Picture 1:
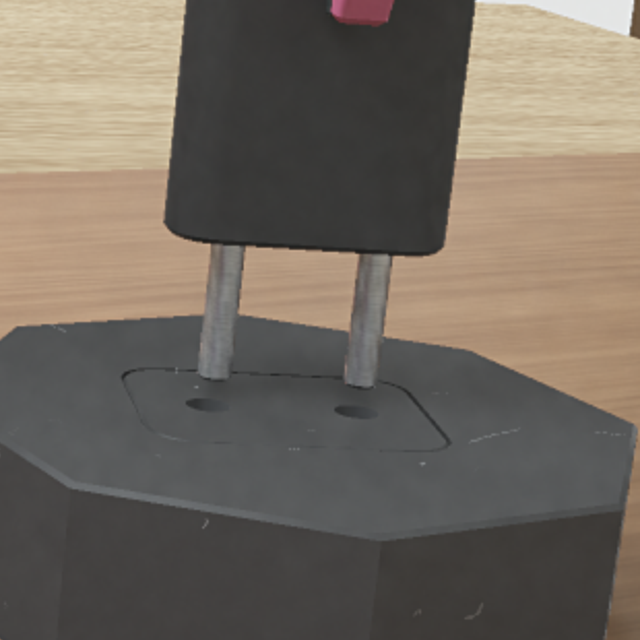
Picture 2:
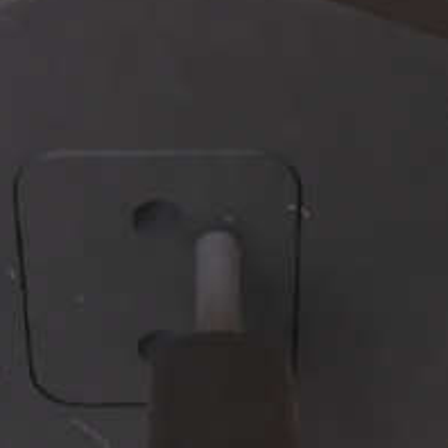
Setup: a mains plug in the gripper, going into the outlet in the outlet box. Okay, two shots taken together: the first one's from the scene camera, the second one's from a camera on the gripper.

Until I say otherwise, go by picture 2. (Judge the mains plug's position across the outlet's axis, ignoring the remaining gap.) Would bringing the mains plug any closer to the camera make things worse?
No
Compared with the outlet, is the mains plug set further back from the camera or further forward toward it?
Further back
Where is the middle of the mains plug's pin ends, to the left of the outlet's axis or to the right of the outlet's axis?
Right
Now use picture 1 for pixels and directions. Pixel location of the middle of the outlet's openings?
(282, 408)
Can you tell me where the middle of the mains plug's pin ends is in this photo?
(287, 381)
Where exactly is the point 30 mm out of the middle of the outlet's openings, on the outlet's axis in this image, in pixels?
(309, 174)
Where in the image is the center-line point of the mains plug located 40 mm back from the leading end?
(323, 71)
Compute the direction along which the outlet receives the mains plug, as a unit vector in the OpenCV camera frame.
[-0.10, 0.96, 0.24]
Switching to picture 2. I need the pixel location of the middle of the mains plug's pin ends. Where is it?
(216, 308)
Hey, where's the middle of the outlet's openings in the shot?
(160, 285)
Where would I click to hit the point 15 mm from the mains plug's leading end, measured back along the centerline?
(219, 426)
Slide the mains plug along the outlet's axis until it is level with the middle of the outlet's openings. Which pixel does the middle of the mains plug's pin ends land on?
(216, 296)
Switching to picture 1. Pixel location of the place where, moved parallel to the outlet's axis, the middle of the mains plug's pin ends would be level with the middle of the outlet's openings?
(286, 394)
